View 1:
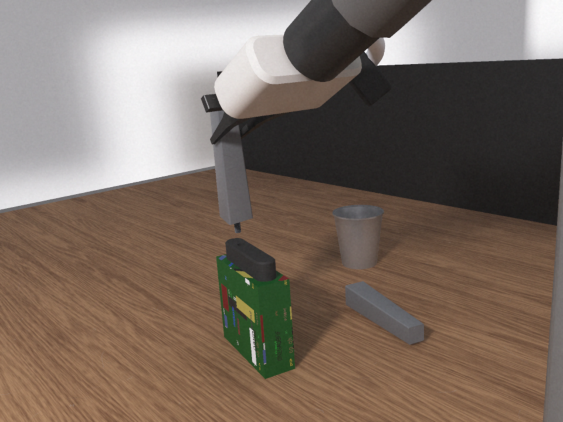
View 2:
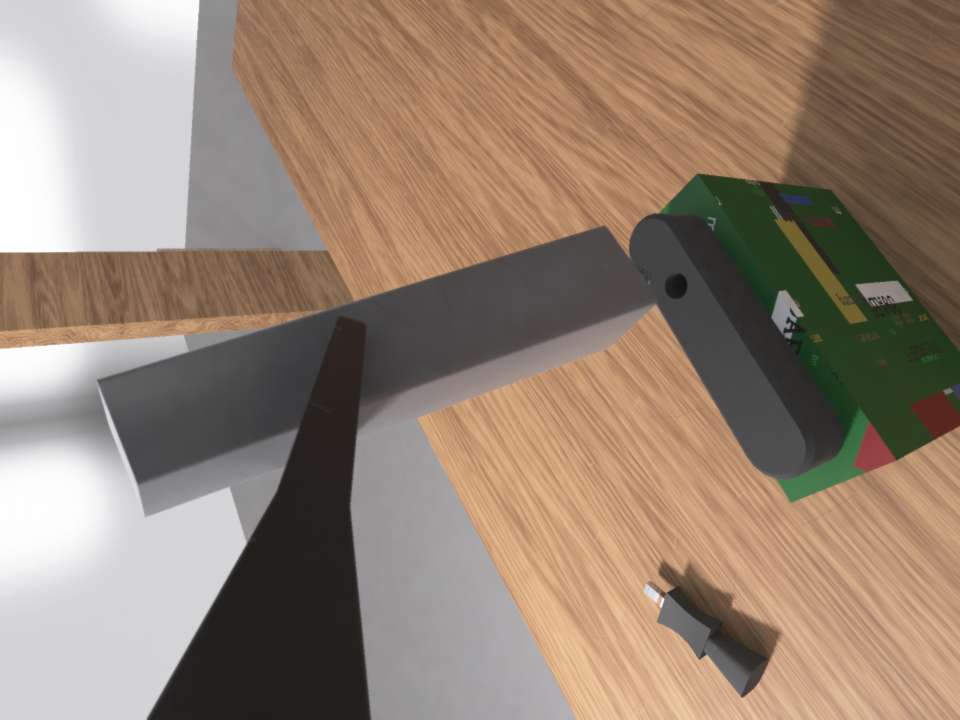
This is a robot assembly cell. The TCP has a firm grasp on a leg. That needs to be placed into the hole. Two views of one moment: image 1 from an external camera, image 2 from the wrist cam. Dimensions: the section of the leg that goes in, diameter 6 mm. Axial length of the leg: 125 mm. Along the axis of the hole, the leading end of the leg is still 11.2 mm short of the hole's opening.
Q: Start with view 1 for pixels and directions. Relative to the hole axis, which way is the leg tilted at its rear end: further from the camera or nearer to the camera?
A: nearer

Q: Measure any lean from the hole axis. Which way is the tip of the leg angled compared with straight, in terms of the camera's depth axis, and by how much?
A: Away from the camera, 10°

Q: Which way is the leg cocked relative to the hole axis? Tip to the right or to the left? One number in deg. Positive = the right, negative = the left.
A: 2

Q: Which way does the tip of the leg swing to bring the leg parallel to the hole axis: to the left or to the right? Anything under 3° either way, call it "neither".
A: neither

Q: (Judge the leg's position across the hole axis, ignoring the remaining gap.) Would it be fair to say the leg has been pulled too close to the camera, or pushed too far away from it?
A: pushed

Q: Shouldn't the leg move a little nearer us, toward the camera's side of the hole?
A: Yes

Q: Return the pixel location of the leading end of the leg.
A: [238, 231]

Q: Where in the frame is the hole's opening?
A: [241, 244]

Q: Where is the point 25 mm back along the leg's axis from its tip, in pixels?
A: [235, 207]

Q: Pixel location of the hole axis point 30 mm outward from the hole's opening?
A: [238, 213]

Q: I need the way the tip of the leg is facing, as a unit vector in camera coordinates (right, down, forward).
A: [0.08, 0.90, 0.43]

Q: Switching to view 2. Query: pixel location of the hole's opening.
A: [676, 285]

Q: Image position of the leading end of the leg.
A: [642, 276]

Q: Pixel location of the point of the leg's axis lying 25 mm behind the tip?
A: [578, 298]

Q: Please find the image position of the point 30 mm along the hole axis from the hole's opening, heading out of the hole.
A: [601, 290]

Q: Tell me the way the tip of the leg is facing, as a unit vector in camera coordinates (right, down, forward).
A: [0.78, -0.29, 0.56]

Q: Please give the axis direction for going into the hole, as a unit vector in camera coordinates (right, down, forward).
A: [0.80, -0.11, 0.59]

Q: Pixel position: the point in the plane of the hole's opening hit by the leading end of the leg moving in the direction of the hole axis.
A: [668, 275]

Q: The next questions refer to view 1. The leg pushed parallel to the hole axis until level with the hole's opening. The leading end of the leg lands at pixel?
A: [239, 243]
